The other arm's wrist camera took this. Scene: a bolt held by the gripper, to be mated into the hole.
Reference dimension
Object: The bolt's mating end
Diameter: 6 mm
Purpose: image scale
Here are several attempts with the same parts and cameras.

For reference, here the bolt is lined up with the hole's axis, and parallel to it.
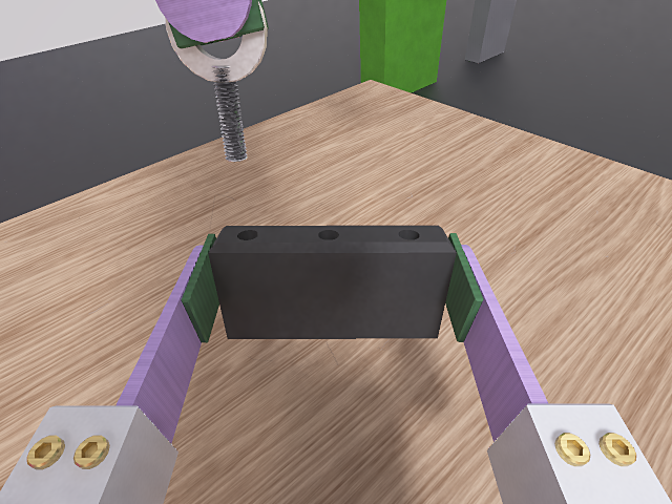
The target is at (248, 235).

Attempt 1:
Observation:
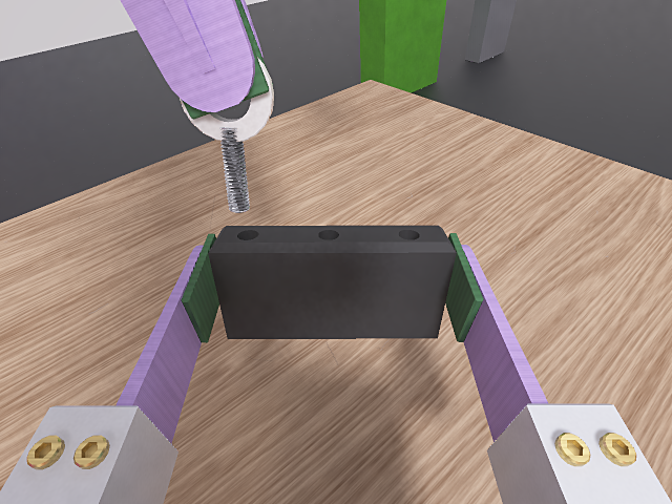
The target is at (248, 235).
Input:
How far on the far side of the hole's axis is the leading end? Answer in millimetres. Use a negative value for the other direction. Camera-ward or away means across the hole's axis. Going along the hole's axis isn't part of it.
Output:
-3.7
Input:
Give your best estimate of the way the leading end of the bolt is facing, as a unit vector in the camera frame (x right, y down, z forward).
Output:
[-0.04, 0.86, 0.51]

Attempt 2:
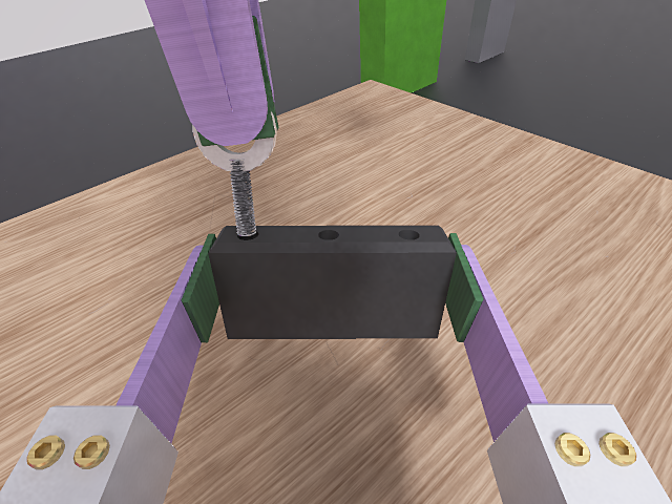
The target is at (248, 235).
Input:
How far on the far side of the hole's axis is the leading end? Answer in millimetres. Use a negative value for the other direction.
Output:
0.0
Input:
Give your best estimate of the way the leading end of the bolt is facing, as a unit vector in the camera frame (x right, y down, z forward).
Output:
[0.00, 0.92, 0.40]

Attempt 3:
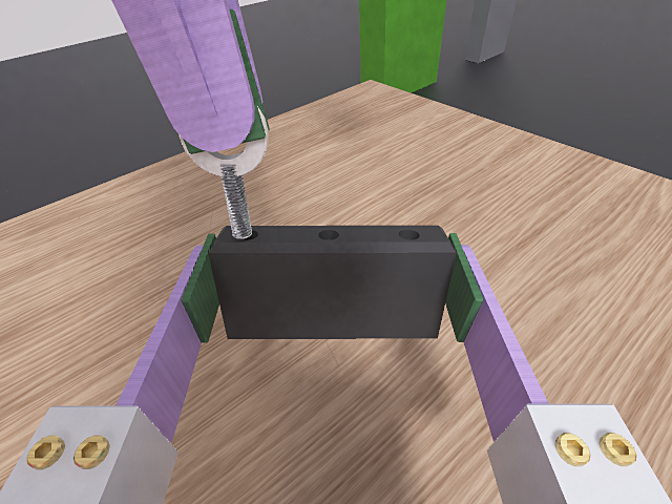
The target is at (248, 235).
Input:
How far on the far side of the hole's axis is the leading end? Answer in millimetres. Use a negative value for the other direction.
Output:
-1.0
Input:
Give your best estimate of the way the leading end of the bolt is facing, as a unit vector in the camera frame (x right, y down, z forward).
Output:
[0.01, 0.83, 0.55]

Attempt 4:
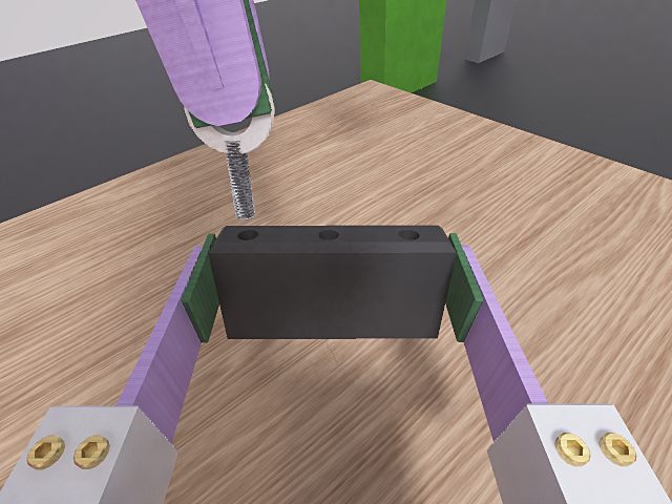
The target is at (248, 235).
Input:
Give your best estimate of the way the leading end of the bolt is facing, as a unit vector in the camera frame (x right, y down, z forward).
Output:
[0.00, 0.85, 0.52]

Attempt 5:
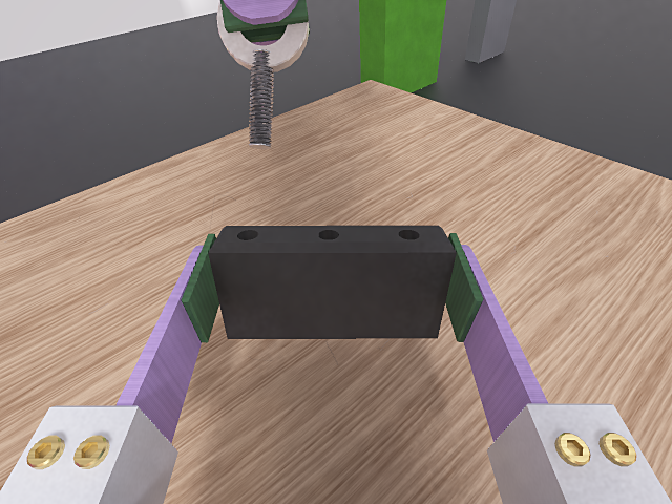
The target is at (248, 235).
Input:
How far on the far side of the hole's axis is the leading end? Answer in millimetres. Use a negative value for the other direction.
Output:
-6.6
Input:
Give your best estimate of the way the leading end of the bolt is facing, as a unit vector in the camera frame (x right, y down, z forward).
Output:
[-0.05, 0.99, 0.09]
